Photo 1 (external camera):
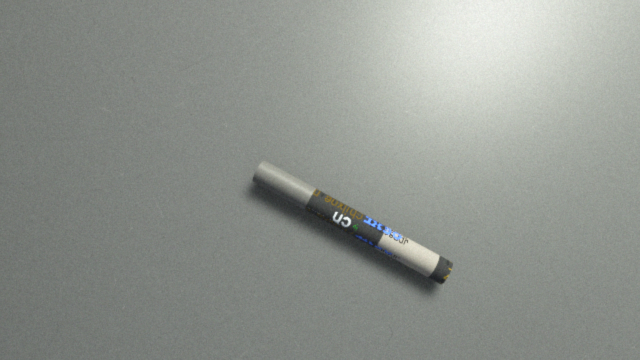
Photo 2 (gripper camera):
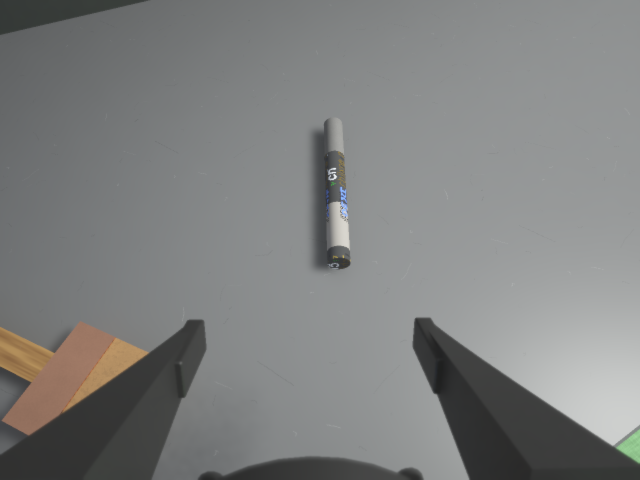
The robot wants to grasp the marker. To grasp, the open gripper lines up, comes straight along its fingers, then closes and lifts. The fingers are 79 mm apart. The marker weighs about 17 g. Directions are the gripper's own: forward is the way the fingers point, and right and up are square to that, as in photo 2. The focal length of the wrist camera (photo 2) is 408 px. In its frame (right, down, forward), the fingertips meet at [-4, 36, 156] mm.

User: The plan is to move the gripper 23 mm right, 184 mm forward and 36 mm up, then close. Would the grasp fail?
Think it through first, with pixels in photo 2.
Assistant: Open fingertips: [288, 174] and [388, 174]
Their height above the table: 10 mm
Way in: clear.
The fingers overlap it by 15 mm from their tips.
Width at the pads: 15 mm
Once gripped, the pads press on it head-on.
Weight: about 17 g
Center of mass: [335, 185]
The pads can hold that.
Answer: No.

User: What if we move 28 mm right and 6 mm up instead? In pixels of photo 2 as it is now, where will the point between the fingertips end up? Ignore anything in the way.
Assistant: [382, 319]

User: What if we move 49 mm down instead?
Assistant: [310, 438]

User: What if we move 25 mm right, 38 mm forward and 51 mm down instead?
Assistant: [360, 384]

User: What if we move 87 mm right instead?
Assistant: [535, 331]

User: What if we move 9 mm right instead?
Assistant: [332, 333]

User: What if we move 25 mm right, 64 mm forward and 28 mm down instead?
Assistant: [355, 320]

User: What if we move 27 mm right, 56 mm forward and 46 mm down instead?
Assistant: [360, 355]
